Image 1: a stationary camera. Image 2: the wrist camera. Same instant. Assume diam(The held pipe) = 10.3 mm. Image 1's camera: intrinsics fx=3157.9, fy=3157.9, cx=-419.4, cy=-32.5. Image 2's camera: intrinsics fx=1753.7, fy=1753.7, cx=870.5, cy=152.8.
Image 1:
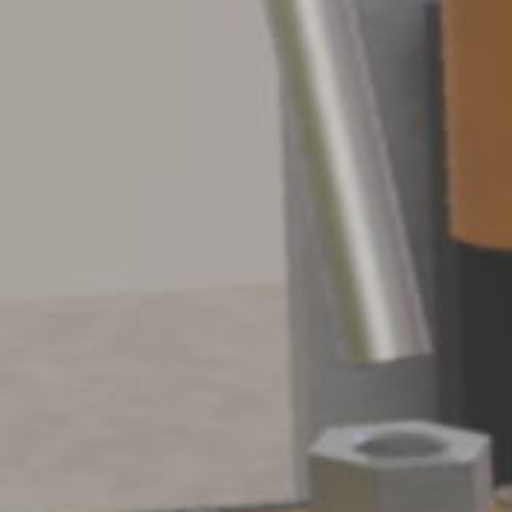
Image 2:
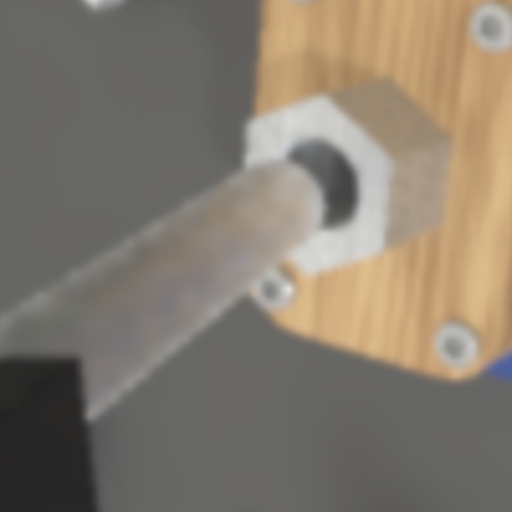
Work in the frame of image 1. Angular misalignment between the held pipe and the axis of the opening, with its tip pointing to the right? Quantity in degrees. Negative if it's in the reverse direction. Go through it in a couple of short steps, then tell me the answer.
Tip at [387, 361]
30 mm back along its center line: [333, 116]
If it were straight, that would be at [378, 112]
The difference has a component of 46.6 px to the left
At about 8.62 px/mm, that's 46.6 / 8.62 = 5.4 mm
Its rear end leans asin(5.4 / 30) = 10° that way, so its tip points to the right
So: +10
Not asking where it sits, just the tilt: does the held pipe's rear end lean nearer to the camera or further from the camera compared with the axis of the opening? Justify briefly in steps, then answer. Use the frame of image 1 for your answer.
If it were straight, the held pipe would be seen about 76° from end-on
It's seen about 93° from end-on
Its rear end leans 93 - 76 = 17° further from the camera, so its tip points nearer to the camera
So: Further
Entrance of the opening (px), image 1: [399, 444]
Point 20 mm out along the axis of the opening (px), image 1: [393, 278]
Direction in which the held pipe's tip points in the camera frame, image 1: [0.16, 0.96, -0.22]
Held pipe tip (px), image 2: [276, 205]
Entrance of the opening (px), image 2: [315, 186]
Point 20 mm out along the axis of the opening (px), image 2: [199, 227]
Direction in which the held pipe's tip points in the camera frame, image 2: [-0.02, -0.19, 0.98]
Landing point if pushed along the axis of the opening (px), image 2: [329, 186]
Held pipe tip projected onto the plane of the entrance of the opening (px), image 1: [390, 440]
